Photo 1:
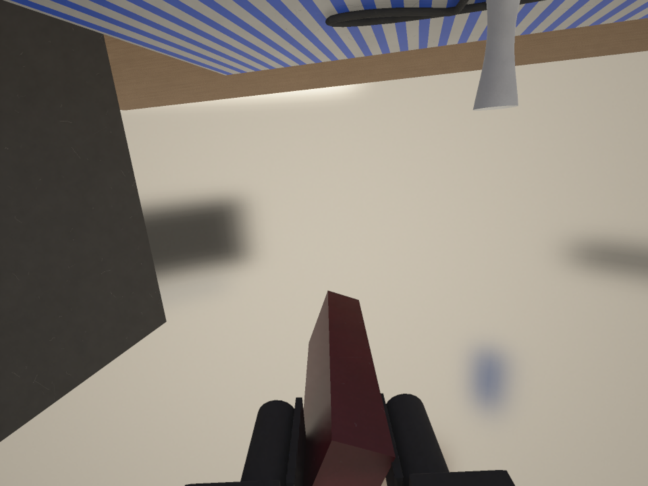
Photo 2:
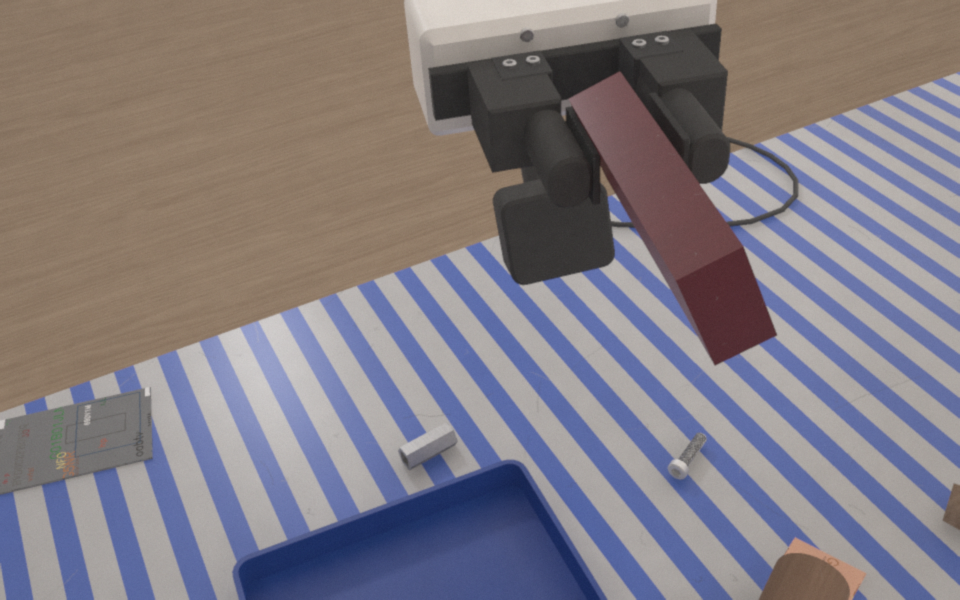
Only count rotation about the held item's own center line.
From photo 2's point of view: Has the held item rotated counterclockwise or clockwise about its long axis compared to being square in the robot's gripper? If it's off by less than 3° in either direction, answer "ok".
counterclockwise
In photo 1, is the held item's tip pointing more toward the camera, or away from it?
away
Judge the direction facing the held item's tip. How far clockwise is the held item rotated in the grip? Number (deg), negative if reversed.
-22
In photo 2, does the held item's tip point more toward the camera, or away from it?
toward
